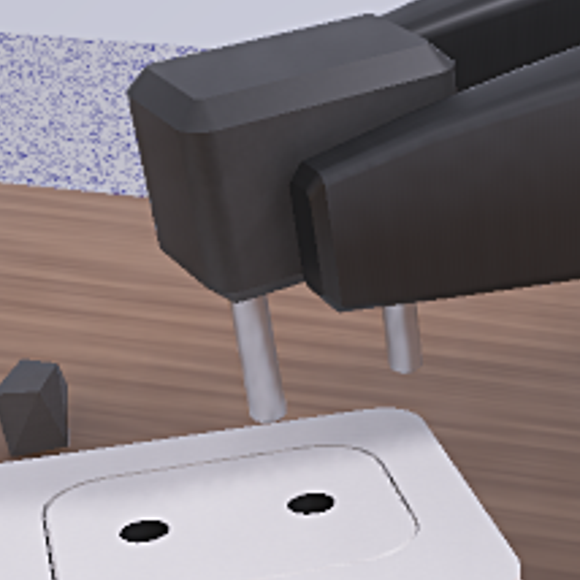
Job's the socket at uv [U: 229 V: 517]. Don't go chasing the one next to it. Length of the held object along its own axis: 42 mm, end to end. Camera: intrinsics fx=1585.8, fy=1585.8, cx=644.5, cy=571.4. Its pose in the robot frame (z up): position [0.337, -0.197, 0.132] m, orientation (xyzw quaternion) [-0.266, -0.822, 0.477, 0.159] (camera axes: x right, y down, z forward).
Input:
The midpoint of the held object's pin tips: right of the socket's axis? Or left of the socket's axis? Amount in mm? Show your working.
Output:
Tip at [339, 390], socket at [229, 517]
Gap along the axis ≈ 7.9 mm
Pushed straight in, it lands at [344, 448]
Its miss has a component of 122.2 px right
Scale that way ≈ 8.48 px/mm
Offset = 122.2 / 8.48 = 14.4 mm
Answer: 14.4 mm right
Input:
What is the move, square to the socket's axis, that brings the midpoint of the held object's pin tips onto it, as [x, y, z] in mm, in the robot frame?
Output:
[19.3, 9.1, 0.0]
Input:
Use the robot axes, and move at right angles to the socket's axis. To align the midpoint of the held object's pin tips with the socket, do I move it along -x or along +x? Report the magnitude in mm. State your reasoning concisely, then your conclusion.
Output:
Move right ≈ -14.4 mm, along [-0.93, 0.38, 0.00]
Move farther from the camera ≈ -15.8 mm, along [-0.38, -0.93, 0.00]
x: -14.4 × -0.93 + -15.8 × -0.38 = 19.4 mm
Answer: 19.4 mm +x
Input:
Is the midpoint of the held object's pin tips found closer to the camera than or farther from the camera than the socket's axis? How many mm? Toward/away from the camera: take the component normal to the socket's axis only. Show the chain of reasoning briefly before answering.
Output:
Tip at [339, 390], socket at [229, 517]
Gap along the axis ≈ 7.9 mm
Pushed straight in, it lands at [344, 448]
Its miss has a component of 56.9 px farther from the camera
Scale that way ≈ 3.61 px/mm
Offset = 56.9 / 3.61 = 15.8 mm
Answer: 15.8 mm farther
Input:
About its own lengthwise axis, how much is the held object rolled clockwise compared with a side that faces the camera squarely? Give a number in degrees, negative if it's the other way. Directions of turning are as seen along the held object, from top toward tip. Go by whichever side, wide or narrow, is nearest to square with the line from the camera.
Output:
-24
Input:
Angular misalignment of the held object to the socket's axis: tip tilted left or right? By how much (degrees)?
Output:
3° right
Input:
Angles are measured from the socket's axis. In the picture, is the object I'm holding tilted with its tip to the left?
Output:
No
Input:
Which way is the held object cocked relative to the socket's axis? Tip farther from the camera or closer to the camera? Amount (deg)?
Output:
7° farther
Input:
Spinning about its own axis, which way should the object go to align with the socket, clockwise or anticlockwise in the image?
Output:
It should go clockwise.
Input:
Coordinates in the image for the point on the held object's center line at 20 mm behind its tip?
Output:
[317, 240]
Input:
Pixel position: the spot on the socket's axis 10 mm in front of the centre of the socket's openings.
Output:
[218, 438]
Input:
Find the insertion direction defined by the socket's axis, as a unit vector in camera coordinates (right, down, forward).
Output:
[-0.01, 0.87, 0.49]
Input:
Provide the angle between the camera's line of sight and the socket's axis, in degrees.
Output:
63
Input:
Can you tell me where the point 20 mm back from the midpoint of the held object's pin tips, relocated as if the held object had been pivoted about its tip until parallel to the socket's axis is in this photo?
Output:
[324, 232]
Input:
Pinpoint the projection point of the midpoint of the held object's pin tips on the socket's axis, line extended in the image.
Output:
[220, 455]
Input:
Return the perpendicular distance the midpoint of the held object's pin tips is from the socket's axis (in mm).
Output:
21.4
